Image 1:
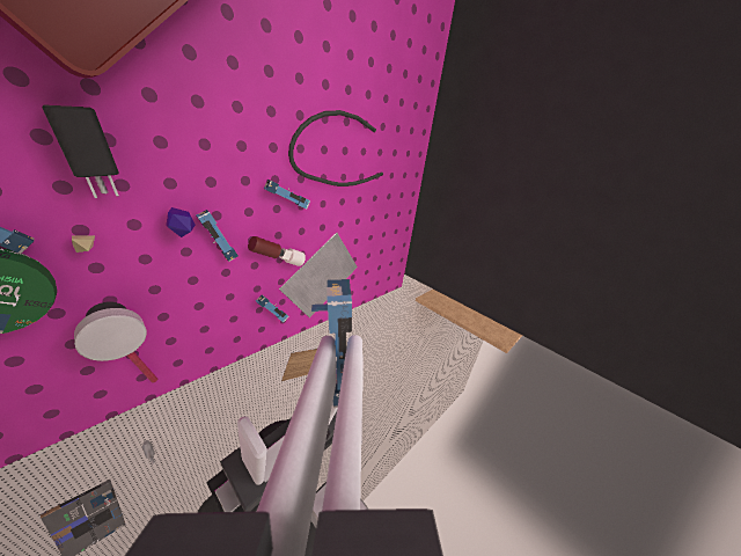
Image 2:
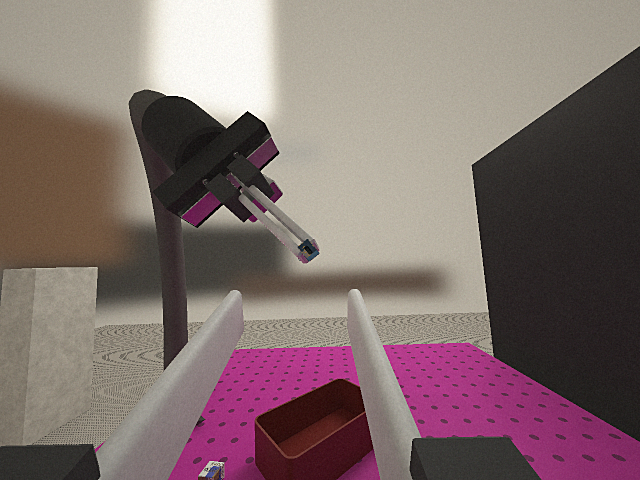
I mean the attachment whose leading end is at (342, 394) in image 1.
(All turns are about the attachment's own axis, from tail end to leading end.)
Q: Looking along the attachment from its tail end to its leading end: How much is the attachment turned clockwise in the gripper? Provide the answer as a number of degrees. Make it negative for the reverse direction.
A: -6.5
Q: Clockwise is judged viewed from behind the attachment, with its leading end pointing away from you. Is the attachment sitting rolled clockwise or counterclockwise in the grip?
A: Counterclockwise
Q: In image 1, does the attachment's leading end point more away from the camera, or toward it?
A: Away
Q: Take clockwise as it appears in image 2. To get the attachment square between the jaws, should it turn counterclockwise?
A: Yes
